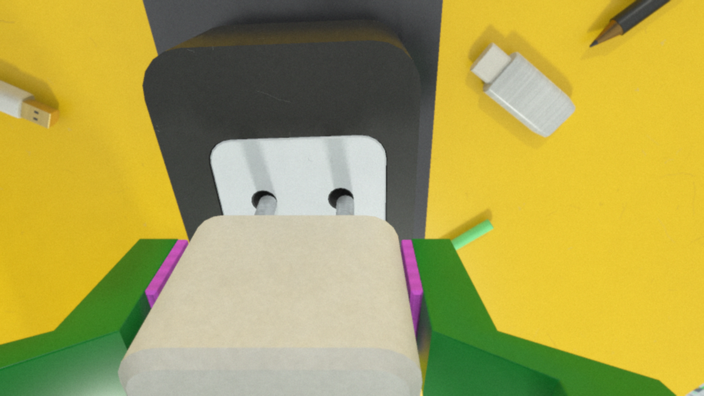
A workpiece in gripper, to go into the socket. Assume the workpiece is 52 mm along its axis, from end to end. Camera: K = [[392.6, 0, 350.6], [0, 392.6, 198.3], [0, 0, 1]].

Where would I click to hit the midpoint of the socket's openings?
(302, 200)

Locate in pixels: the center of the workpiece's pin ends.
(307, 202)

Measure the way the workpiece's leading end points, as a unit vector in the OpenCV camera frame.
[0.00, -0.52, 0.85]

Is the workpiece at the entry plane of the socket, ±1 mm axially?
Yes

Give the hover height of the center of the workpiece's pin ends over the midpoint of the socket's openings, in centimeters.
0.0

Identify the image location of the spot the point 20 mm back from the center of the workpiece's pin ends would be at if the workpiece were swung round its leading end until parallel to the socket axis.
(297, 253)

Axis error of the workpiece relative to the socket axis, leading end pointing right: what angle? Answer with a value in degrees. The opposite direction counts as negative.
0

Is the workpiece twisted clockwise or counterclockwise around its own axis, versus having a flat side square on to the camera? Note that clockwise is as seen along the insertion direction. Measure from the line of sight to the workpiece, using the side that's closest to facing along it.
Counterclockwise

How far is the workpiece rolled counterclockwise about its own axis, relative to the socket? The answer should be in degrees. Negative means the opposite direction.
-2

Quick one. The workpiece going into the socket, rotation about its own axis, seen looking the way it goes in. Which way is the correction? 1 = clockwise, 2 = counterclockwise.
2
